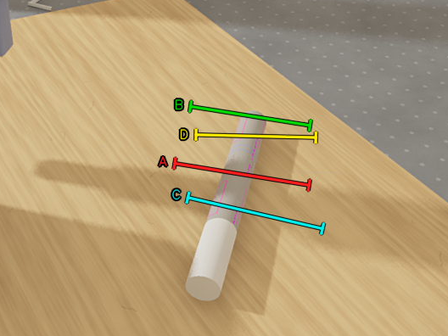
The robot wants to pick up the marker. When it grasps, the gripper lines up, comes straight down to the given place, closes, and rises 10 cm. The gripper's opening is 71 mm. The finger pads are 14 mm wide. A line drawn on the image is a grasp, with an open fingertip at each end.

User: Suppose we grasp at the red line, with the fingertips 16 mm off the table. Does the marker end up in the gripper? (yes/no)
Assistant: no
